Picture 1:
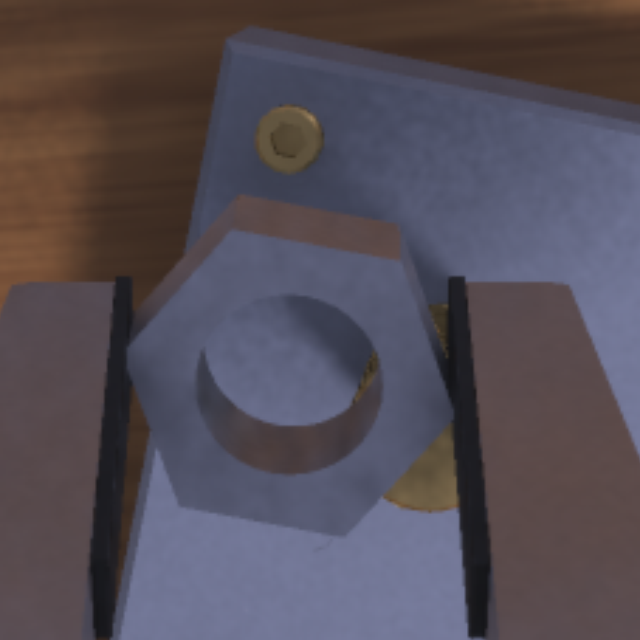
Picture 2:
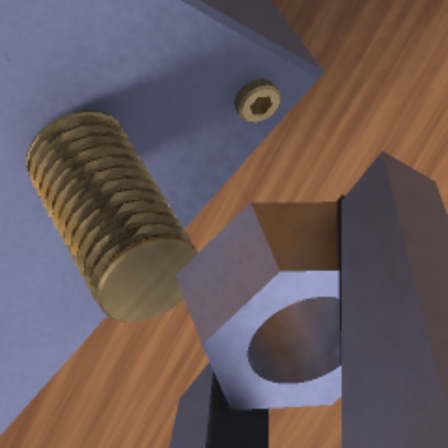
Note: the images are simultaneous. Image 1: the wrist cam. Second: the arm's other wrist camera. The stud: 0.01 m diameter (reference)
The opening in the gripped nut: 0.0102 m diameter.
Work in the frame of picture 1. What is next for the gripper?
Swing the gripped nut's back end 4° to the left and 6° toward the top of the picture, pivoting on its leading end. Shift the gripped nut 7.5 mm to the right and 6.4 mm toward the bottom of the picture. Then slide it straight on.
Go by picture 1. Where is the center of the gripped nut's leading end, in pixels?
(292, 341)
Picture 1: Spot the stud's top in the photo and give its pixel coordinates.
(429, 433)
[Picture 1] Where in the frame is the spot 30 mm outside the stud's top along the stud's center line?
(396, 560)
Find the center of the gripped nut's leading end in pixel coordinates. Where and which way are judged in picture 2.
(276, 270)
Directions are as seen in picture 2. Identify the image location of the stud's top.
(150, 283)
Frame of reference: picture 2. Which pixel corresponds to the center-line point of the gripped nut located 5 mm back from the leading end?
(294, 311)
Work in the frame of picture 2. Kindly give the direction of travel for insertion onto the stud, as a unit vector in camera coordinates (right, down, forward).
[-0.43, -0.62, 0.66]
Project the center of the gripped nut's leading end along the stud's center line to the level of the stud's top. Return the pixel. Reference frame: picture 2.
(250, 228)
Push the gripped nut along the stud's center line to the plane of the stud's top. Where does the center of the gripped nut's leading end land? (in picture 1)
(302, 325)
